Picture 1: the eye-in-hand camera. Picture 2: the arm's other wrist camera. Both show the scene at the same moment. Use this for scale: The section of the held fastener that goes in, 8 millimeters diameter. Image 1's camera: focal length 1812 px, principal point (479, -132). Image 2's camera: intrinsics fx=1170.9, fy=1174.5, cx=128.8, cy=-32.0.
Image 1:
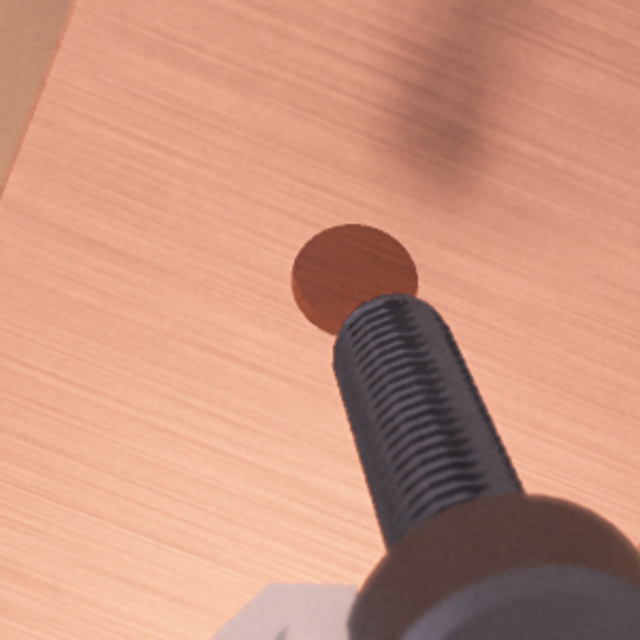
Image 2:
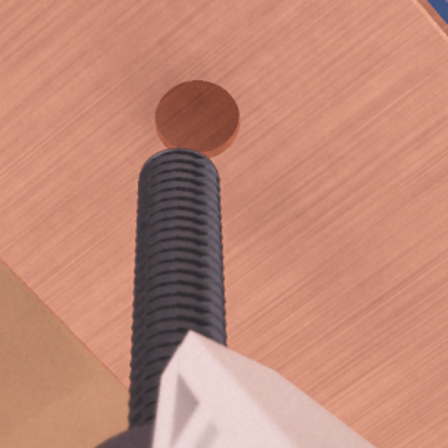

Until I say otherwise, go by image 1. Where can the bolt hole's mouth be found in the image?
(354, 282)
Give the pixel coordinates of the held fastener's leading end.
(391, 349)
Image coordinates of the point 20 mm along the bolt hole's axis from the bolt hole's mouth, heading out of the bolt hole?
(320, 449)
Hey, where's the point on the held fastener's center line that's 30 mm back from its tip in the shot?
(485, 600)
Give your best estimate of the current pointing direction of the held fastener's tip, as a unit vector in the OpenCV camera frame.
[-0.20, -0.14, 0.97]
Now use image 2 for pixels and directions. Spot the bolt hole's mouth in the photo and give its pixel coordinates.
(197, 120)
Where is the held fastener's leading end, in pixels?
(178, 177)
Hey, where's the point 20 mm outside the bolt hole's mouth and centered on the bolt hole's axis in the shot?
(201, 211)
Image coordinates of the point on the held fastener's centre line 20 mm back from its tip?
(179, 339)
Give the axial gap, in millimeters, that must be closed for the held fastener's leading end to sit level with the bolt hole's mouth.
8 mm
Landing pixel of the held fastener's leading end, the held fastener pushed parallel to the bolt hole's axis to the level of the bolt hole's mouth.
(178, 143)
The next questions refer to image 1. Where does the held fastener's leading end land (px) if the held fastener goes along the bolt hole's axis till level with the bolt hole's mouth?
(401, 290)
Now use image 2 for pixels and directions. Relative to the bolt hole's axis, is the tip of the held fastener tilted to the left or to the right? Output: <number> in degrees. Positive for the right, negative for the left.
0
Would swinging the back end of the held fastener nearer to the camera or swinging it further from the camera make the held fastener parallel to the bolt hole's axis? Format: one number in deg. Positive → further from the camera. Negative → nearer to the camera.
-15
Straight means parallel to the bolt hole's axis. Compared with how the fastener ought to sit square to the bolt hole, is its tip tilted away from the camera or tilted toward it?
Toward it
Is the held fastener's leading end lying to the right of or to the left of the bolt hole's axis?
left
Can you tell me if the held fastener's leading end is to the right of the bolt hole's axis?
no
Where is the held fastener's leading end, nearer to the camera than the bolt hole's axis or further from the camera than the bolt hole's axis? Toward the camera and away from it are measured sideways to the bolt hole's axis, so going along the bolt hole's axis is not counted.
further
